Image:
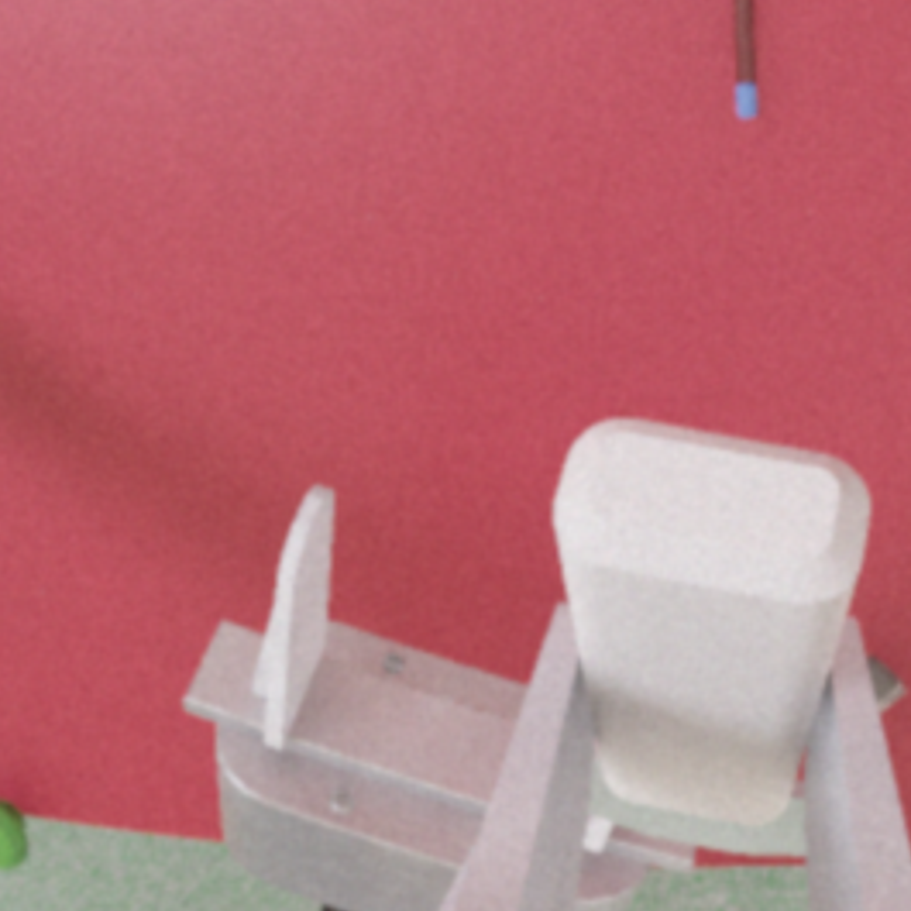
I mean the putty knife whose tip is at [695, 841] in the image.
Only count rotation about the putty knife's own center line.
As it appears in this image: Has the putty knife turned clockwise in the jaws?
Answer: Yes
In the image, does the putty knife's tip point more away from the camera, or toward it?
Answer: Away
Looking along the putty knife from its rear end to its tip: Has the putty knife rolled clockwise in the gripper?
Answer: Yes
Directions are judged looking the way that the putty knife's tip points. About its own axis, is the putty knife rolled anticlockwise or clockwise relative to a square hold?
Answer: Clockwise
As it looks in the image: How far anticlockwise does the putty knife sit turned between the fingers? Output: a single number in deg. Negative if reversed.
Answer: -8
